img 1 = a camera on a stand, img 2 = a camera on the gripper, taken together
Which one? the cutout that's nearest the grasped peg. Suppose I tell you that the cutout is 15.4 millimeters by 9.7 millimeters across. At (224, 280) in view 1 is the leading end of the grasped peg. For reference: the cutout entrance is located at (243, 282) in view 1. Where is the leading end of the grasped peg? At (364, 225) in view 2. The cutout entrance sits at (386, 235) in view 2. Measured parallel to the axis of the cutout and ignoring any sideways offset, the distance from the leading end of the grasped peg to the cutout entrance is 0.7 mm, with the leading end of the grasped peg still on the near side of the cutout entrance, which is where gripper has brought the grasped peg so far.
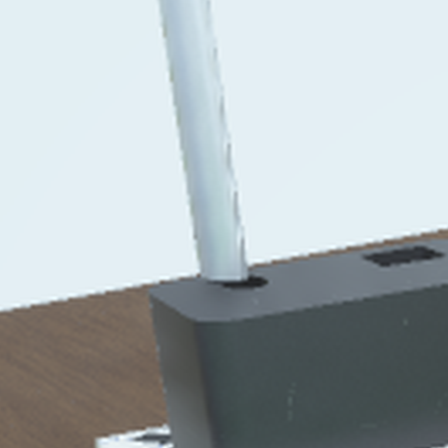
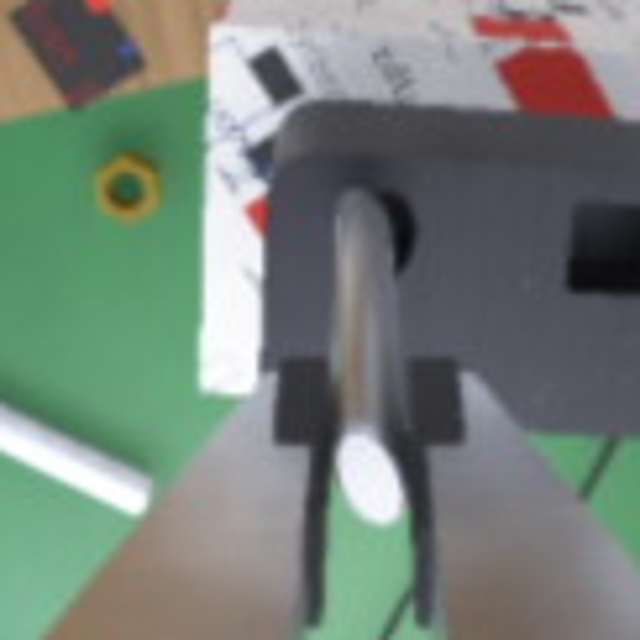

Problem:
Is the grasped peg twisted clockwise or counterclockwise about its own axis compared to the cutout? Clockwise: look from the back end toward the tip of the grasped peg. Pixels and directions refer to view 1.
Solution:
counterclockwise

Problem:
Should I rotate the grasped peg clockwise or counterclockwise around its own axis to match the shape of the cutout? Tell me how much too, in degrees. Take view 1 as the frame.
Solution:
24° clockwise

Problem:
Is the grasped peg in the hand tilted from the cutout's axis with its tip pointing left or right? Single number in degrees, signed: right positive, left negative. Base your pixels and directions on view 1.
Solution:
0

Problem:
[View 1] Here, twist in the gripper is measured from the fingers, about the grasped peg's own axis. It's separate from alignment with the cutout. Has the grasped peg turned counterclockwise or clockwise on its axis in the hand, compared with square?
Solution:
counterclockwise

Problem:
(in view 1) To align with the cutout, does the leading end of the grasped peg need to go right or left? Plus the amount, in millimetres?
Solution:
4.0 mm right

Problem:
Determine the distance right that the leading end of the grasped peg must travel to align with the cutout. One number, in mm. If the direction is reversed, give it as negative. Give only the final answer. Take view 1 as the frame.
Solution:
+4.0
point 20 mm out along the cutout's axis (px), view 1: (230, 191)
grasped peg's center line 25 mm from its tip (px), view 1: (208, 165)
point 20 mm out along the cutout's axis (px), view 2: (389, 279)
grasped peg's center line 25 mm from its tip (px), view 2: (365, 281)
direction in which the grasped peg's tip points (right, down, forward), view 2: [-0.01, -0.46, 0.89]
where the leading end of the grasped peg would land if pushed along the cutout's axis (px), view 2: (364, 223)
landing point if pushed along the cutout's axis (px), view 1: (225, 283)

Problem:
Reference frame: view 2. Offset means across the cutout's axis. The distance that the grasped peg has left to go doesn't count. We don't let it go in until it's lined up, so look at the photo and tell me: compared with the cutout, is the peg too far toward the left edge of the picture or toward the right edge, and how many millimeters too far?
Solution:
Toward the left edge, 3.5 mm

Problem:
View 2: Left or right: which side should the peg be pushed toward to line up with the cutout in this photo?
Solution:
right
